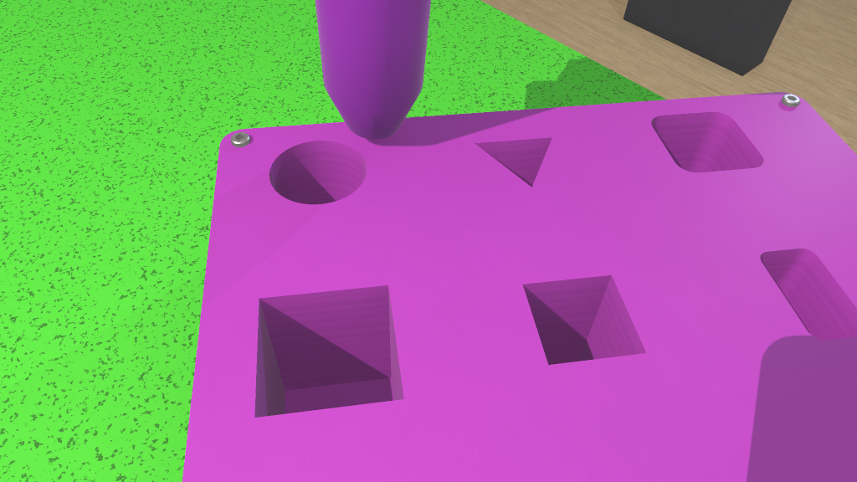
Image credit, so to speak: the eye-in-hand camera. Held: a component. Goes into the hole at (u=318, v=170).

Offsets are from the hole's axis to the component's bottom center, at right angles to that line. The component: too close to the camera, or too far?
Too far
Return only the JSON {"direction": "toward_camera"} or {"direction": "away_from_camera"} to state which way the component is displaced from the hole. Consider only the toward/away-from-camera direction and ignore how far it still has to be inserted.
{"direction": "away_from_camera"}
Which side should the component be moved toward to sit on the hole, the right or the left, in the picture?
left
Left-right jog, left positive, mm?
15.7 mm
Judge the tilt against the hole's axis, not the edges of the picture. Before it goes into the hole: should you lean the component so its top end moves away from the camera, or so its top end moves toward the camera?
away
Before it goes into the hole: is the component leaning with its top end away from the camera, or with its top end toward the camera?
toward
